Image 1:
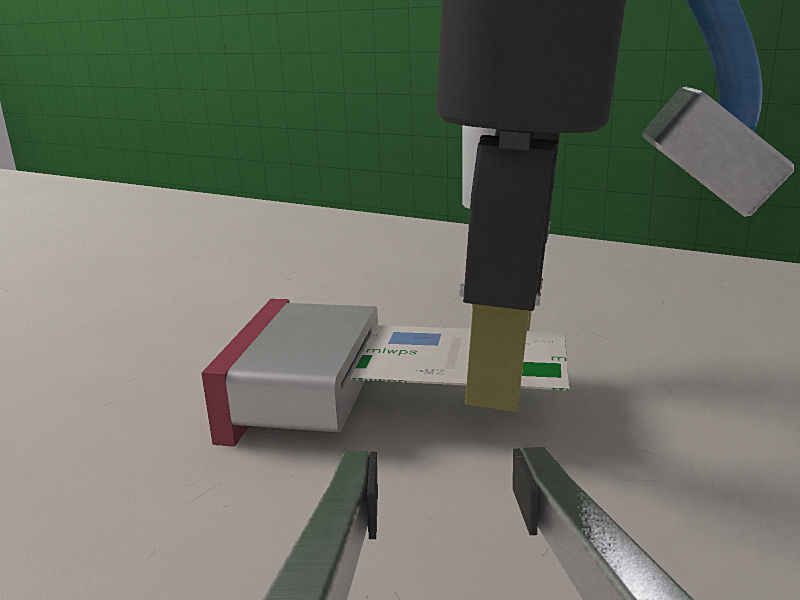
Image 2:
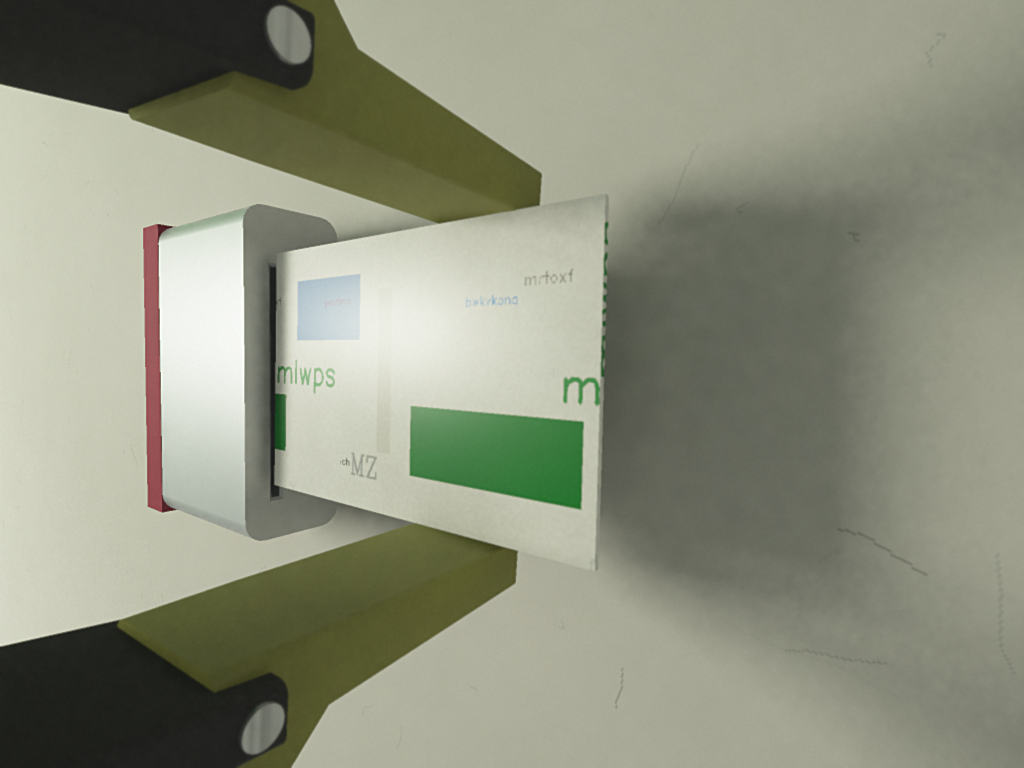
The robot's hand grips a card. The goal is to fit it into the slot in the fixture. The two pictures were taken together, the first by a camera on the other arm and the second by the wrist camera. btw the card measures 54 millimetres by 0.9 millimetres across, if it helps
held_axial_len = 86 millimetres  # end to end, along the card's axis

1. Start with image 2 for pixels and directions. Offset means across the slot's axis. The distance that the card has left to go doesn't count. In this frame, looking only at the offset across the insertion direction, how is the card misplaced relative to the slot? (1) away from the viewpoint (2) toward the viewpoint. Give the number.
2
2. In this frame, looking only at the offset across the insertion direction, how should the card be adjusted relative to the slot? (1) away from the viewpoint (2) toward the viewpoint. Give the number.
1
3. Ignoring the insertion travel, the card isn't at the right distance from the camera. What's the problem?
It's too close to the camera.
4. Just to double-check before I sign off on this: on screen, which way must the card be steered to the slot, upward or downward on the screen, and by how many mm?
Downward, 3 mm
